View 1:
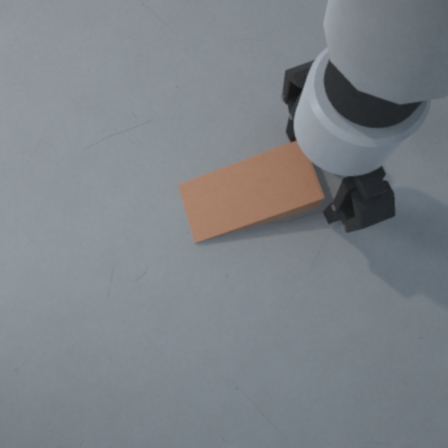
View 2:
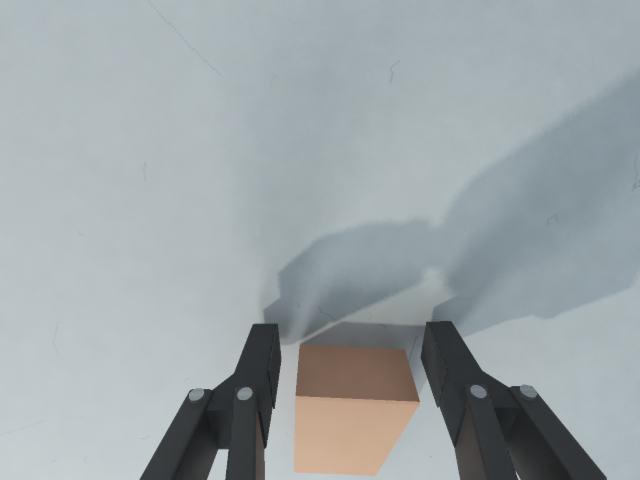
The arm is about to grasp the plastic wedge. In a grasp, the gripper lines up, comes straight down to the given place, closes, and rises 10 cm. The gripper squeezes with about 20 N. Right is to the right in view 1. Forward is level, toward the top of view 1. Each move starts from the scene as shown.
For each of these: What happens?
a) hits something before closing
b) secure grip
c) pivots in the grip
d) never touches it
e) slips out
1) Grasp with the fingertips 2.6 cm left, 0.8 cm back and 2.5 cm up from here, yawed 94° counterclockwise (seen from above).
d
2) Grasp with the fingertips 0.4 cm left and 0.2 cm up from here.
b
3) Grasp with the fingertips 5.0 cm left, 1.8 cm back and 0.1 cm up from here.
b
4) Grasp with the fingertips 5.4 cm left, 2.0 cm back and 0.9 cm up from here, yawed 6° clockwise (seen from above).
b
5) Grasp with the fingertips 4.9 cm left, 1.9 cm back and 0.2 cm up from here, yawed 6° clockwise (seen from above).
b
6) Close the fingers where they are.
e
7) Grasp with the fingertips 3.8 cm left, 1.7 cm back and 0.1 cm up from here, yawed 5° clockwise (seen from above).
b
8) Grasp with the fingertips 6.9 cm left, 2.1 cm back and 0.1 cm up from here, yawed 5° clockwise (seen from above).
b
